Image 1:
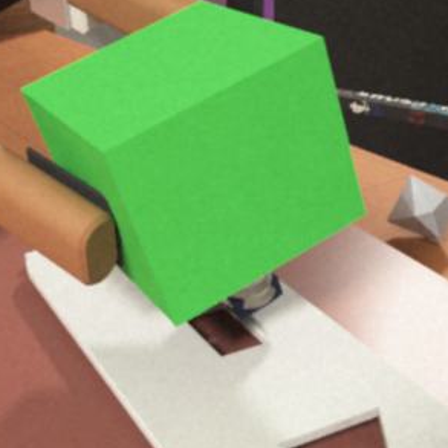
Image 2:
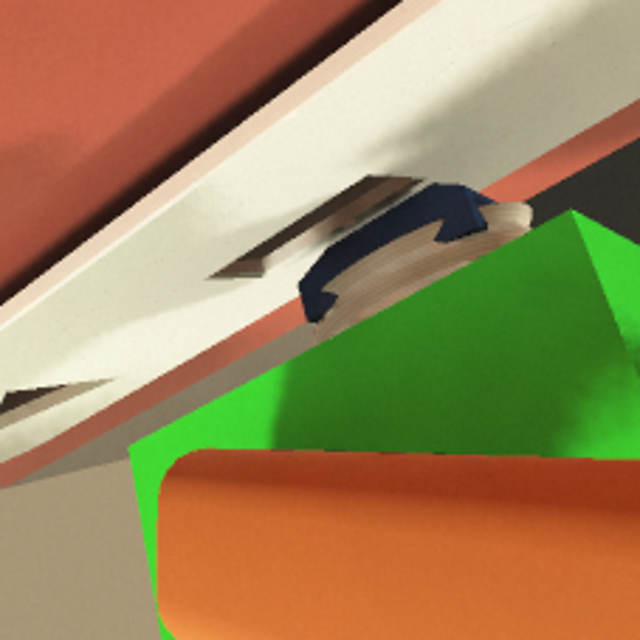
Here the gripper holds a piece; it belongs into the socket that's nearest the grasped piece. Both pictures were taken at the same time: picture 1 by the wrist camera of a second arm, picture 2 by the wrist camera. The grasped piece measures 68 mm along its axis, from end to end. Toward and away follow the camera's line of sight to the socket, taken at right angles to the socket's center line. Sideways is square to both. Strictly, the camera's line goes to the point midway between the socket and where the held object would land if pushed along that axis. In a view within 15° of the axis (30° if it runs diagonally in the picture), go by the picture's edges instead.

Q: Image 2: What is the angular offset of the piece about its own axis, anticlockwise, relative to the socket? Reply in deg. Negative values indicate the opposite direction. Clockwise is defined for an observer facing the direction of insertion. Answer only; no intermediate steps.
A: 0

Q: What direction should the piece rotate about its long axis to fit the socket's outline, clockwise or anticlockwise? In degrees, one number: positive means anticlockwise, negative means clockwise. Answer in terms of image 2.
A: 0

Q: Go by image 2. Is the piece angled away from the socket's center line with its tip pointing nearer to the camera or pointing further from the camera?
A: further

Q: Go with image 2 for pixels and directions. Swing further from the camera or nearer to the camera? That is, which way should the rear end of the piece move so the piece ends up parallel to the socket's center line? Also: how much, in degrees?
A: further, 16 deg

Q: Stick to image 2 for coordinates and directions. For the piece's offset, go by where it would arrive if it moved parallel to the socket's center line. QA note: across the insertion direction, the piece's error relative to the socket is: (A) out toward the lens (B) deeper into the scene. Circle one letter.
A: B

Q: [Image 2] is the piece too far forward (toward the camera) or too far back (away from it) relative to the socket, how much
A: too far back, 5.9 mm

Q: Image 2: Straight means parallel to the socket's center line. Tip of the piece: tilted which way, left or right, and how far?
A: 7° to the right

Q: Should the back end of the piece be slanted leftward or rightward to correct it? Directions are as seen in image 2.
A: It should be slanted rightward.

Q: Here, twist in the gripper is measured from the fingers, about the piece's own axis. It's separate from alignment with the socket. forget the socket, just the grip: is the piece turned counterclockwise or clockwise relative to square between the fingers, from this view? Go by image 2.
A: clockwise

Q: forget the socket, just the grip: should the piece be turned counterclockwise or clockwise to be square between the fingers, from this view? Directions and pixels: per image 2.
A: counterclockwise

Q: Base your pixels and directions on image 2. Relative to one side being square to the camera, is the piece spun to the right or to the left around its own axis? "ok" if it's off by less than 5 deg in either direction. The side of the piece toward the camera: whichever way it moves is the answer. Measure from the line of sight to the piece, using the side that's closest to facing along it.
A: left
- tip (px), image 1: (243, 298)
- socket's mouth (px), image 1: (222, 326)
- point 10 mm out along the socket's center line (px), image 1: (222, 291)
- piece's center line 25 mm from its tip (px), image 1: (215, 221)
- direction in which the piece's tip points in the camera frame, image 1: [0.30, 0.79, 0.53]
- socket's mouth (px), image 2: (312, 231)
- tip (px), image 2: (397, 225)
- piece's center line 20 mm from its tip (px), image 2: (442, 365)
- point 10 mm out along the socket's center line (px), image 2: (344, 302)
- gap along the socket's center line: 2.6 mm
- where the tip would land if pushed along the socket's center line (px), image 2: (389, 207)
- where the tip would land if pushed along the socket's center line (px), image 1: (243, 307)

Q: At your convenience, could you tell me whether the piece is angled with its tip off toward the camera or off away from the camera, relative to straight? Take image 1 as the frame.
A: Away

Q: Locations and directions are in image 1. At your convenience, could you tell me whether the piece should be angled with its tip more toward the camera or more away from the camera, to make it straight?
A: Toward
